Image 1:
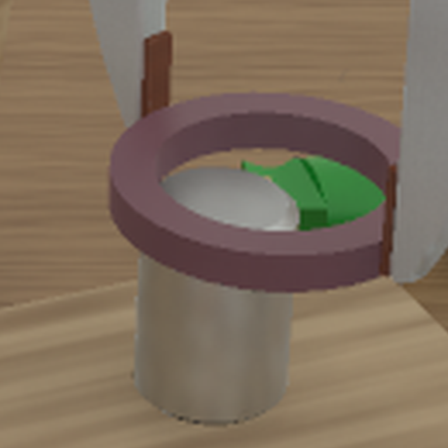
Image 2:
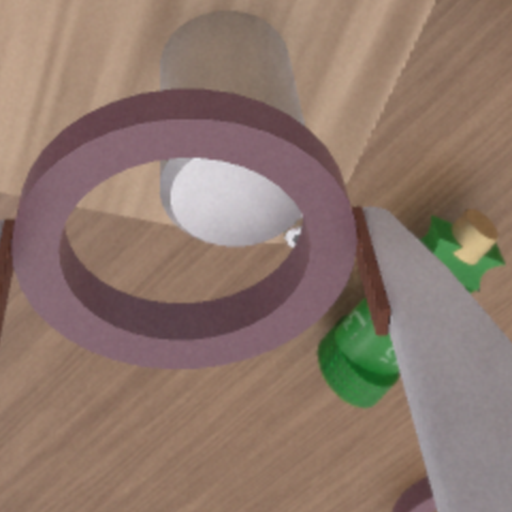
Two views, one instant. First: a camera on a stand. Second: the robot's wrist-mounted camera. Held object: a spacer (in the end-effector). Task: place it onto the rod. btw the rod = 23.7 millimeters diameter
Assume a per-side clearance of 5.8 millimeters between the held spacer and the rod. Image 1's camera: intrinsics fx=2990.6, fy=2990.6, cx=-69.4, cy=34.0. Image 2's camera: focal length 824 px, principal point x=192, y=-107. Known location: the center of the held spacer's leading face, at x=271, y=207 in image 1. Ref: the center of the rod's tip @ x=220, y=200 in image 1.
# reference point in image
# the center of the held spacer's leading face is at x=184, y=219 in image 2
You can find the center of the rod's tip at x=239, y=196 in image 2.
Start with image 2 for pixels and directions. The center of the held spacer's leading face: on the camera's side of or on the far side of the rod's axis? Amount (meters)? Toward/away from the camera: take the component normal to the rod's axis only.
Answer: far side, 0.002 m
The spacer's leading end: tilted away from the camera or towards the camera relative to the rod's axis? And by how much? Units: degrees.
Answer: 0°
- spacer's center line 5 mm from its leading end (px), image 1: x=273, y=177
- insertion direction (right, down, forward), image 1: [-0.01, 0.89, 0.45]
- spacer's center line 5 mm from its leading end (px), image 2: x=185, y=247
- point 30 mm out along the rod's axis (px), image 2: x=260, y=393
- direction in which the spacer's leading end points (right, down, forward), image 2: [-0.03, -0.42, 0.91]
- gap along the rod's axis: 0.002 m
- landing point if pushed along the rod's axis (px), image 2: x=184, y=210
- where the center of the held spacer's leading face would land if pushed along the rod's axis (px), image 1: x=270, y=217
